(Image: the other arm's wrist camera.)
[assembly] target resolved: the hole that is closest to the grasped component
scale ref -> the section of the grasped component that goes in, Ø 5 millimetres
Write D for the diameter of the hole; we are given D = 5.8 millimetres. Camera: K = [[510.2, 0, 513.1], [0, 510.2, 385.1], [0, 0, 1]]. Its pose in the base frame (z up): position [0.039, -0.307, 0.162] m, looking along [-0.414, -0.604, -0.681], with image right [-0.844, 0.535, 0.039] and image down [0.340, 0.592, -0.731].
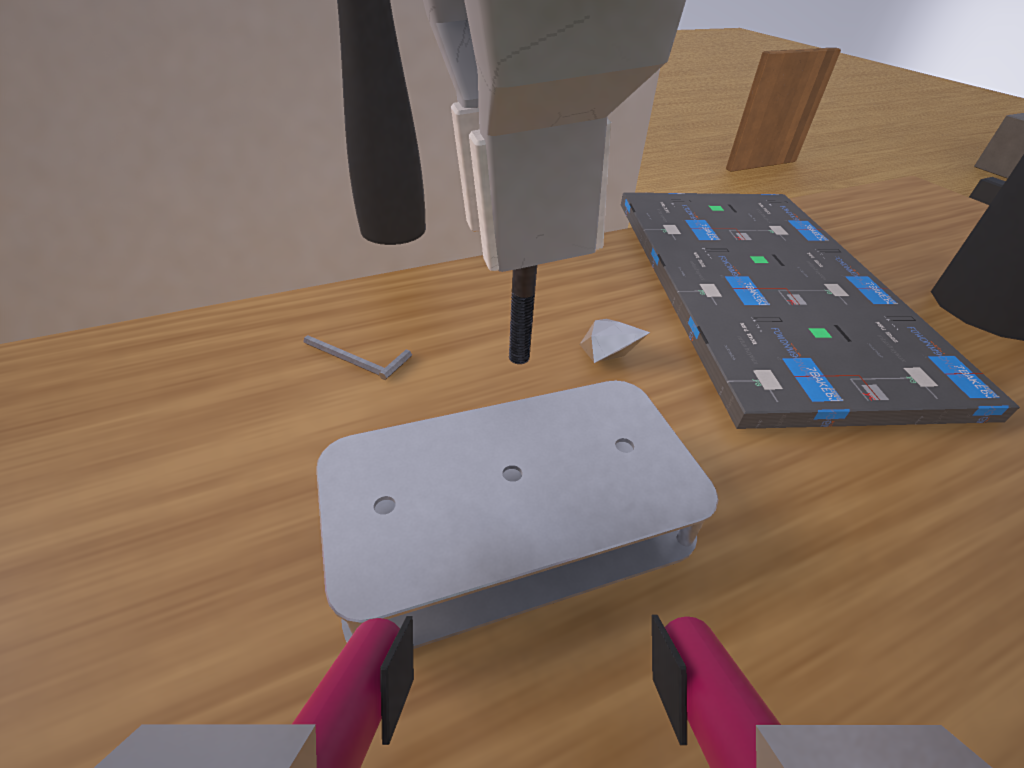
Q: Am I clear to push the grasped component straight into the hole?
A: Yes. It's lined up and straight, so slide it straight in.
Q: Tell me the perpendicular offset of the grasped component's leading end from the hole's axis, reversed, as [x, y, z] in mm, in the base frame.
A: [0.0, 0.2, 0.0]
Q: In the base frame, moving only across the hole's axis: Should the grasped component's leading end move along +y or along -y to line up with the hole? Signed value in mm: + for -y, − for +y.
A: -0.2
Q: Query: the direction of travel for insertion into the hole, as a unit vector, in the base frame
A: [0.00, 0.00, -1.00]
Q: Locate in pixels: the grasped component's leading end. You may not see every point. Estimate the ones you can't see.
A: (519, 358)
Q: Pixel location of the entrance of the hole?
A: (512, 473)
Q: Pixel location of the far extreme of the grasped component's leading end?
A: (519, 351)
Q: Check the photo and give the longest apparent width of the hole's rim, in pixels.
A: 20
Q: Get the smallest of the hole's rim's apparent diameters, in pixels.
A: 16
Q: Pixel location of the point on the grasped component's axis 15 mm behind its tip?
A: (522, 303)
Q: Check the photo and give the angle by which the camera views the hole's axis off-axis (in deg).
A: 37.3
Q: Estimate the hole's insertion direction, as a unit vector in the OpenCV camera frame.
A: [-0.04, 0.73, 0.68]
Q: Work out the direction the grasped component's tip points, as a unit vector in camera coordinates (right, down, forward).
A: [-0.04, 0.73, 0.69]
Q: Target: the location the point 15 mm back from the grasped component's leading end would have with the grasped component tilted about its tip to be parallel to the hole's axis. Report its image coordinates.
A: (522, 303)
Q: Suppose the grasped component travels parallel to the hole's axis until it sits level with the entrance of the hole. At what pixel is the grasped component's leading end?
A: (512, 472)
